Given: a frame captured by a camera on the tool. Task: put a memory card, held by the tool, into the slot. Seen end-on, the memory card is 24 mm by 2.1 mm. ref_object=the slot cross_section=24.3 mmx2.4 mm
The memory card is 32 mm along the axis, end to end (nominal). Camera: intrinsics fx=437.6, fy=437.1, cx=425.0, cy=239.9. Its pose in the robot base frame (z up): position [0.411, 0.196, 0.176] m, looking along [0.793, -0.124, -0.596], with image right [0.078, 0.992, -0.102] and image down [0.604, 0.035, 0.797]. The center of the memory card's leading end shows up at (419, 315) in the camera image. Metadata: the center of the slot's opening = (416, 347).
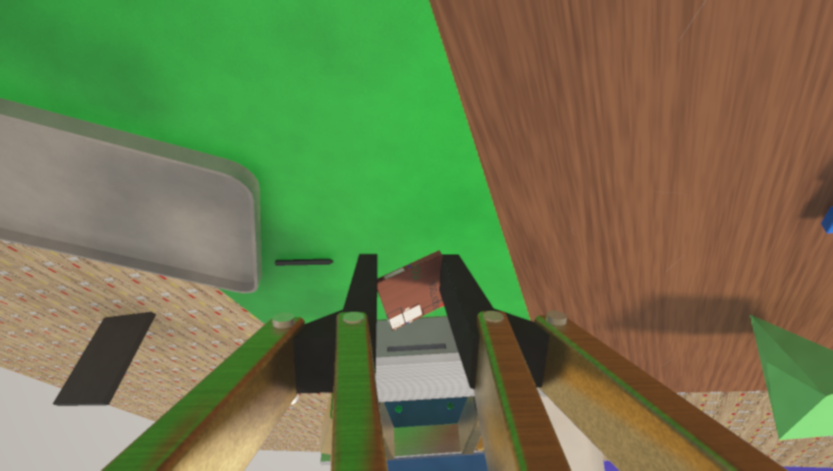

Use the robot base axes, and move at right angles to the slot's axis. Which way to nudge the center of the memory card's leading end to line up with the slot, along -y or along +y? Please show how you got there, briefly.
Move right ≈ -1.5 mm, along [0.08, 0.99, -0.14]
Move to the far side ≈ -3.3 mm, along [0.09, -0.14, -0.99]
y: -1.5 × 0.99 + -3.3 × -0.14 = -1.0 mm
So: -y

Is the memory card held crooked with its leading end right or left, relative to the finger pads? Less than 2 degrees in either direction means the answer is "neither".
Right

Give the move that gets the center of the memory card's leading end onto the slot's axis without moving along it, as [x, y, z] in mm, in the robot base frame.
[-0.4, -1.0, 3.5]

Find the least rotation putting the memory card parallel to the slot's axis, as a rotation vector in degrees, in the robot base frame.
[0, -4, -6]

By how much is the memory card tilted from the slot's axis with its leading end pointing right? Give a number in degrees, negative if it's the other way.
6

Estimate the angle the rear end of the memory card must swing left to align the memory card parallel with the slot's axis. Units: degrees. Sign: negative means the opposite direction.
-6

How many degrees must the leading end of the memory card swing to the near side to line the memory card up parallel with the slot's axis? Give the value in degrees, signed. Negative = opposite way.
3

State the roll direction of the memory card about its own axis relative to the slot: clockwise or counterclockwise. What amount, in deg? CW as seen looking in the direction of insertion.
23 degrees counterclockwise

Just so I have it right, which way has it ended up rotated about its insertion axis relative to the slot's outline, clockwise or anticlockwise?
Anticlockwise

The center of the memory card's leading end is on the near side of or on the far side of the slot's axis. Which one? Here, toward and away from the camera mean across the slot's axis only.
Far side

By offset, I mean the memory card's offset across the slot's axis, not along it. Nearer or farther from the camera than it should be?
farther

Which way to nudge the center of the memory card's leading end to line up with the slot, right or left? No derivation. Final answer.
Left

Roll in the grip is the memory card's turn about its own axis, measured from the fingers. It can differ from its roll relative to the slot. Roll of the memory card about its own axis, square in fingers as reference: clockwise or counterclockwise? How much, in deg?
23 degrees counterclockwise

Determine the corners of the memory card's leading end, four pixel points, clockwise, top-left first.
(390, 327), (445, 299), (448, 303), (392, 331)

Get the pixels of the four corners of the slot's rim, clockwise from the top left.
(386, 346), (445, 343), (446, 348), (386, 352)

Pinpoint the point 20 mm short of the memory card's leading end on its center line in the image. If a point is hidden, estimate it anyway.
(413, 286)

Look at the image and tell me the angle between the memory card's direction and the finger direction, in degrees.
58

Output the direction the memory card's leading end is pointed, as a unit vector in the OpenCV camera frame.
[0.11, 0.63, 0.77]

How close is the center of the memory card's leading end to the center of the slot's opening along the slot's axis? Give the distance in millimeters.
18.7 mm

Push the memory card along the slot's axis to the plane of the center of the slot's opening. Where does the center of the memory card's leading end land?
(420, 340)

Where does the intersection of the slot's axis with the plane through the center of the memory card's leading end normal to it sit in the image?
(415, 323)
